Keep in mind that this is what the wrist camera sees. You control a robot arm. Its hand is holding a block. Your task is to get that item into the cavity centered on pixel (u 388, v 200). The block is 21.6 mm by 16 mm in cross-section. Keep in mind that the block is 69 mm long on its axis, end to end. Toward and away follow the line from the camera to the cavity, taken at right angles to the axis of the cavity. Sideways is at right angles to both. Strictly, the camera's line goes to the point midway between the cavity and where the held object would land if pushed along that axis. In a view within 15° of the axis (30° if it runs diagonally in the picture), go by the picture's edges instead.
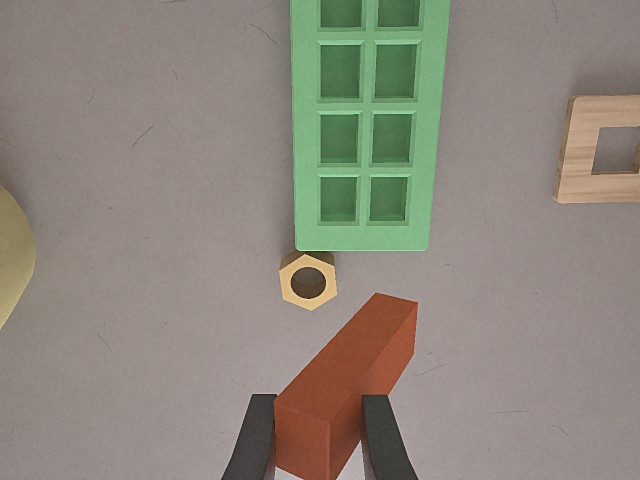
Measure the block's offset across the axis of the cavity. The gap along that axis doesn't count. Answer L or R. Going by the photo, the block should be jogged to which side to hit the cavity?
R
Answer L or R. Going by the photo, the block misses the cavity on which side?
L
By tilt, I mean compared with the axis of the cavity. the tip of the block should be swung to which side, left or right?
left
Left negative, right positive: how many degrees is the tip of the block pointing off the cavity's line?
26°
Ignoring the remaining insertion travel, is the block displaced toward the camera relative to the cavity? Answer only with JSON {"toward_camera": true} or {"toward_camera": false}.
{"toward_camera": false}
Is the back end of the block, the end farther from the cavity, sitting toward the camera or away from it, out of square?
Toward the camera
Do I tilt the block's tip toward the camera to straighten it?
Yes.
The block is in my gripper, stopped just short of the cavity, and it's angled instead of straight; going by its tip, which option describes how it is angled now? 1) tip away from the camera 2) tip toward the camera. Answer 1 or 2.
1
